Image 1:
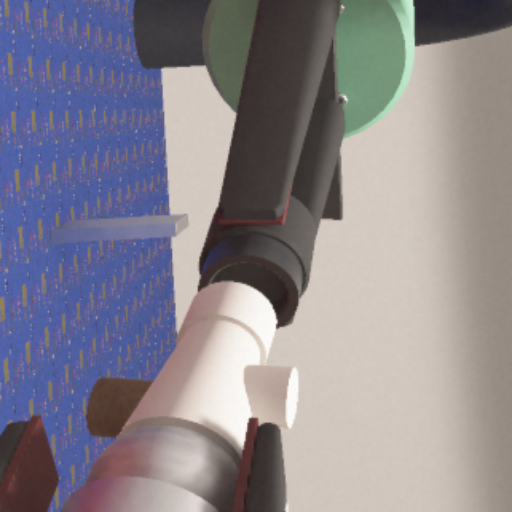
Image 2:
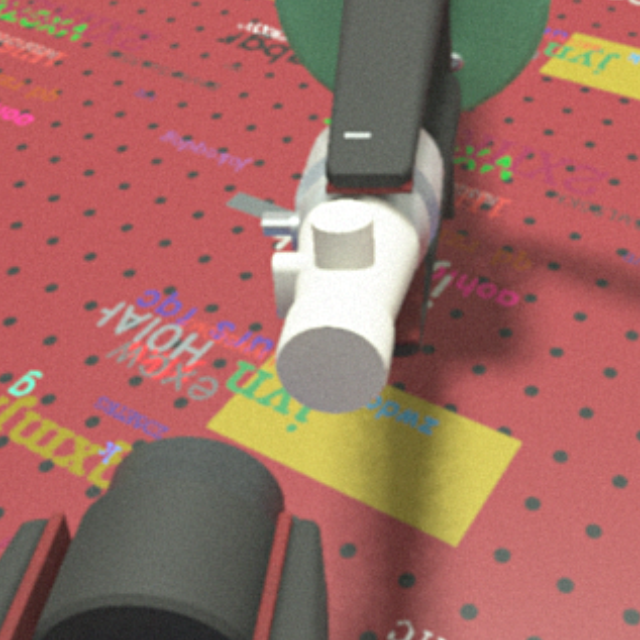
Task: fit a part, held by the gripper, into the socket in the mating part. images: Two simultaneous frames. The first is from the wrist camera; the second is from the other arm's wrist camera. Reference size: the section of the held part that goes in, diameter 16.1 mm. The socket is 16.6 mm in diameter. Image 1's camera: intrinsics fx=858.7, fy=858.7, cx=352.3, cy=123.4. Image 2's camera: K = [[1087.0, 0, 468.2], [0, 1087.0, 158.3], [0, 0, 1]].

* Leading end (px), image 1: (234,314)
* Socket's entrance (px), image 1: (248,295)
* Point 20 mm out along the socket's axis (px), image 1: (231,364)
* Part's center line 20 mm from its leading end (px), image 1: (203,396)
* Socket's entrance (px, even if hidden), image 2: (197,500)
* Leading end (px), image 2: (331,370)
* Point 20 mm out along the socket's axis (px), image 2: (230,389)
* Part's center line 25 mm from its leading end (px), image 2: (352,275)
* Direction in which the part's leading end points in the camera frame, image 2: [-0.03, 0.44, -0.90]
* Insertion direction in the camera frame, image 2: [-0.01, 0.50, -0.86]
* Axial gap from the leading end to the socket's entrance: 21.6 mm
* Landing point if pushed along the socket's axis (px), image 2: (309,488)
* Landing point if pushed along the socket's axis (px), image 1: (252,242)
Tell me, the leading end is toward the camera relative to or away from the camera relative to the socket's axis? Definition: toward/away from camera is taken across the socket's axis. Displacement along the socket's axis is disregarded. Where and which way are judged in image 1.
Toward
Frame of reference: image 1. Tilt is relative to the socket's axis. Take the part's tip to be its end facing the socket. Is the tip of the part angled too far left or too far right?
Too far right
